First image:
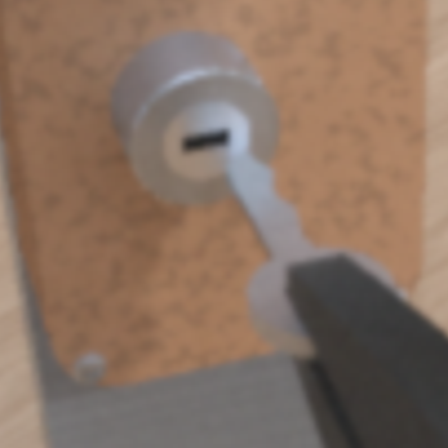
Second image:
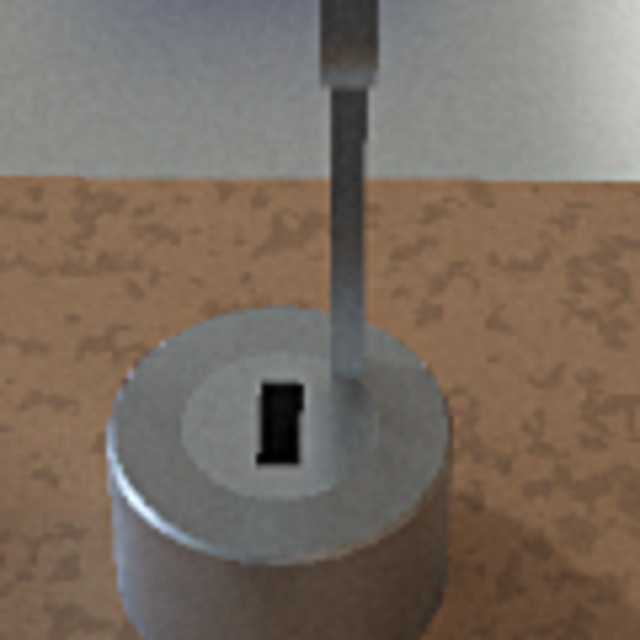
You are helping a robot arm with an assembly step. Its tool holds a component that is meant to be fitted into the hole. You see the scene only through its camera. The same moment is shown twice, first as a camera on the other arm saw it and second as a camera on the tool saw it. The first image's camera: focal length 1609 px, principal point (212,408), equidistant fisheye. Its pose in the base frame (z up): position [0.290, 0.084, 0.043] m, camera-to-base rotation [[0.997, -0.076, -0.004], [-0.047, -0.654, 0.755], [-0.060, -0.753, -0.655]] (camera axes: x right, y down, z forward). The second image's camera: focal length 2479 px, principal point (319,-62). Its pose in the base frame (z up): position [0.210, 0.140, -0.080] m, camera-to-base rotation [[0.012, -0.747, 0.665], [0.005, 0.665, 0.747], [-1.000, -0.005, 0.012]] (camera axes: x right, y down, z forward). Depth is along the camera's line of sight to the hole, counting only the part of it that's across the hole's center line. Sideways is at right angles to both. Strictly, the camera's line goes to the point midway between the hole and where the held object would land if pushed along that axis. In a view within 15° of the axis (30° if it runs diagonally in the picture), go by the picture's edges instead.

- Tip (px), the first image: (242,159)
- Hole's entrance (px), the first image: (206,140)
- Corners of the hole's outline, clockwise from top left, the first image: (180,137), (230,127), (231,144), (182,154)
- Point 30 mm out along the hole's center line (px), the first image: (269,257)
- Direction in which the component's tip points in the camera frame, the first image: [-0.27, -0.62, 0.74]
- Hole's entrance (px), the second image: (280,424)
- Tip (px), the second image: (347,366)
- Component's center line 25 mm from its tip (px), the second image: (348,65)
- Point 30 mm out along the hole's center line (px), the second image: (274,52)
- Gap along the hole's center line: 0 mm
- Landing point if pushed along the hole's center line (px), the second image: (347,368)
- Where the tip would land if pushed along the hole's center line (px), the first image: (242,159)
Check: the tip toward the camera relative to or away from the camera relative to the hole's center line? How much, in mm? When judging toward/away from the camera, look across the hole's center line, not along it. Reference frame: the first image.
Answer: Away, 6 mm
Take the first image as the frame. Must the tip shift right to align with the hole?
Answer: No
